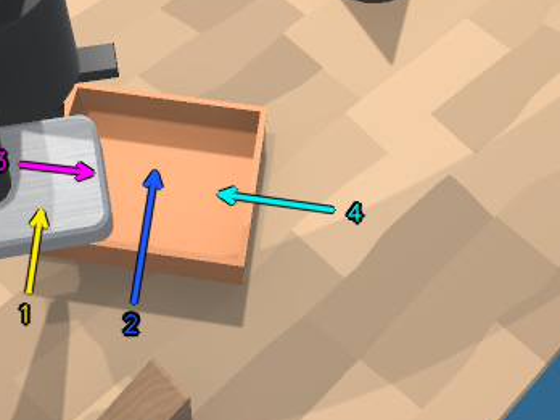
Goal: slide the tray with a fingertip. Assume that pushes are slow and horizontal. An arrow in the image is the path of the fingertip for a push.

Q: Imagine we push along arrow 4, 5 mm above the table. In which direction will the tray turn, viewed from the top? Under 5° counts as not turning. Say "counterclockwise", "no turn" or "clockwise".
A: no turn
